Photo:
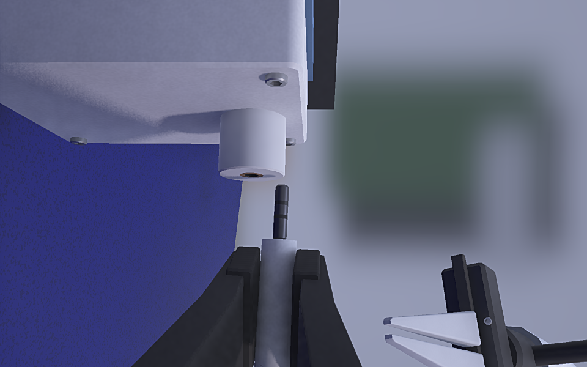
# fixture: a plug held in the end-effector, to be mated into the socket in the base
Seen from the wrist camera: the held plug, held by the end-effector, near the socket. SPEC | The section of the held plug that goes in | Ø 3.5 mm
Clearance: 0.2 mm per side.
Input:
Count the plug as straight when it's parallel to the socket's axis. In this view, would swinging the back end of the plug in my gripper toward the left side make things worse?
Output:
Yes
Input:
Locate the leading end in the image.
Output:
x=282, y=185
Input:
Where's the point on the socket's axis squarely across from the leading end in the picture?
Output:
x=251, y=185
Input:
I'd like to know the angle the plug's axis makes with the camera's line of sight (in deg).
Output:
80.1°
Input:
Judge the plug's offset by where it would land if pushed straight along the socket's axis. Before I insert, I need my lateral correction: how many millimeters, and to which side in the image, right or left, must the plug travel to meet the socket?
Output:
7.9 mm, left
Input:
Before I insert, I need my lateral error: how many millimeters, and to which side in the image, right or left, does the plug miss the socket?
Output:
7.9 mm, right
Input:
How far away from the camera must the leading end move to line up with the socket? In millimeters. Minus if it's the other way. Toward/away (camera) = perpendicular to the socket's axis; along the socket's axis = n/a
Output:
0.9
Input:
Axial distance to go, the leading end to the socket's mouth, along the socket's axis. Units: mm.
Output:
2.6 mm
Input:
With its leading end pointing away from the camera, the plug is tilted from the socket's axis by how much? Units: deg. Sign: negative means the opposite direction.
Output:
-0.9
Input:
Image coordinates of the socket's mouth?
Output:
x=251, y=175
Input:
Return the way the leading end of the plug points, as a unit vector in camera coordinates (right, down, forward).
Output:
[0.05, -0.98, 0.18]
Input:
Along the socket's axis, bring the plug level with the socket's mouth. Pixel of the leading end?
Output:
x=282, y=175
